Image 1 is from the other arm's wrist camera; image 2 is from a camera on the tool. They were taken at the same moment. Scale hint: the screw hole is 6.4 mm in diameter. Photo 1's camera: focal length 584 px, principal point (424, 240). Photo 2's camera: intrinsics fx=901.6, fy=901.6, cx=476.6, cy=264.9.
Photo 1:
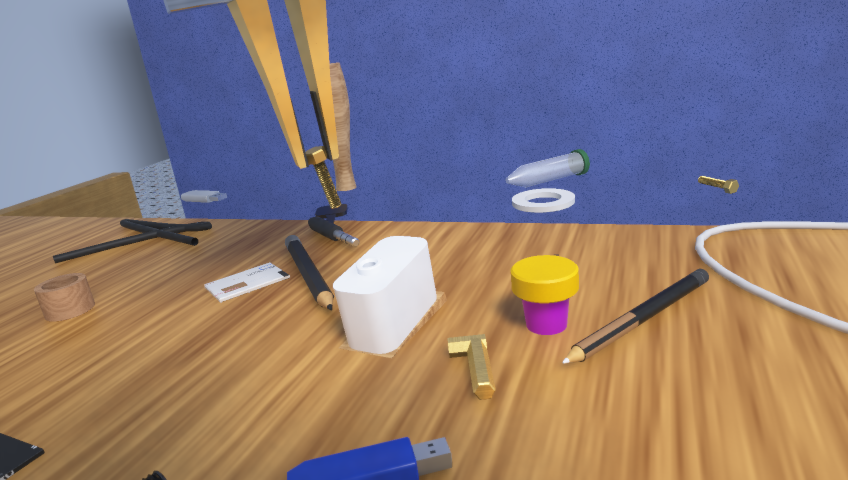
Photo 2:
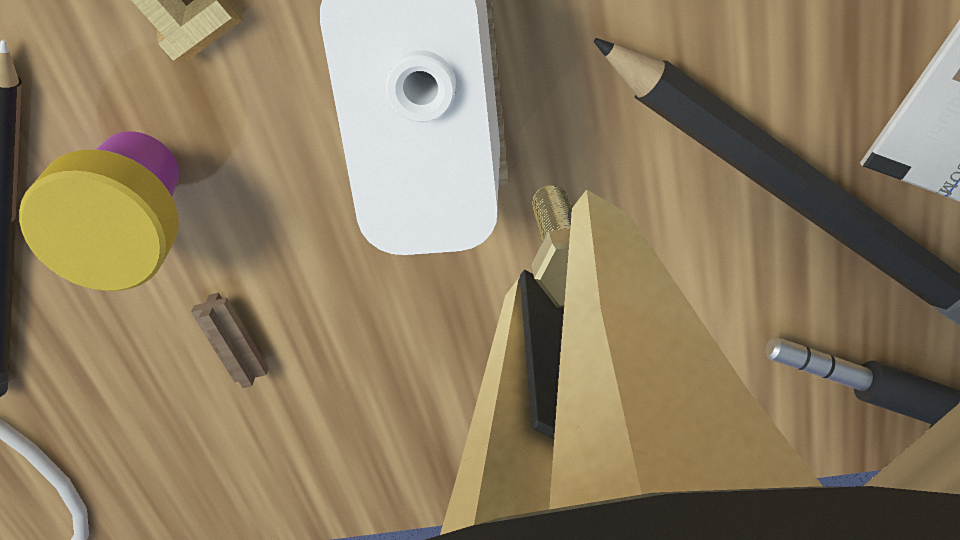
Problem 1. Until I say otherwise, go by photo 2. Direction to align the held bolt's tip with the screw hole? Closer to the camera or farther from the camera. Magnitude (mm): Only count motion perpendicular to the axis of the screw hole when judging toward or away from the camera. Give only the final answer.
closer, 8.7 mm
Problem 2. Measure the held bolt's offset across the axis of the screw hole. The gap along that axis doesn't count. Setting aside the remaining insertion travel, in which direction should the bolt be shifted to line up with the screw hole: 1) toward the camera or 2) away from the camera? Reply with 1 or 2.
1
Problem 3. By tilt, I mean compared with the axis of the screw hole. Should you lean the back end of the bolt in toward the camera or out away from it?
away
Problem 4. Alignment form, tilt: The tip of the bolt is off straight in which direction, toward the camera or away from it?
The tip is off straight by 6.9° away from the camera.
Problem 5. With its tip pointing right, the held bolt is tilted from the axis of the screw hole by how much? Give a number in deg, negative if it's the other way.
-3.8
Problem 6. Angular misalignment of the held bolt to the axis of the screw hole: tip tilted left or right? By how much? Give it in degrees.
left, 3.8 degrees
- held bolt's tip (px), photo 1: (336, 205)
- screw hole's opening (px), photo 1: (368, 262)
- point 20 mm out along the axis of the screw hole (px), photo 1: (360, 224)
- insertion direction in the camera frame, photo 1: [0.16, 0.89, 0.43]
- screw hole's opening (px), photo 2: (420, 90)
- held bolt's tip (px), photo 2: (550, 201)
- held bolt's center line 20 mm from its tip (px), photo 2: (565, 247)
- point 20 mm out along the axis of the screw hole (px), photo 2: (408, 130)
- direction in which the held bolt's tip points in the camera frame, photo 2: [-0.04, -0.39, 0.92]
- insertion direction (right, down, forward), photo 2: [0.04, -0.49, 0.87]
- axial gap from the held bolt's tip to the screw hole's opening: 22.8 mm
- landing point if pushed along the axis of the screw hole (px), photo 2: (546, 148)
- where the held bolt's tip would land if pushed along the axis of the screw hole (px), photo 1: (346, 246)
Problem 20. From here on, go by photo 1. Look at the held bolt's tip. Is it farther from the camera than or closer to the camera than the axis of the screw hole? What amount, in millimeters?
farther, 23.8 mm
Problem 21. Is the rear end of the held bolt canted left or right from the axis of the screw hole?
left
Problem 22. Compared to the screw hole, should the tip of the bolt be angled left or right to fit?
Left.
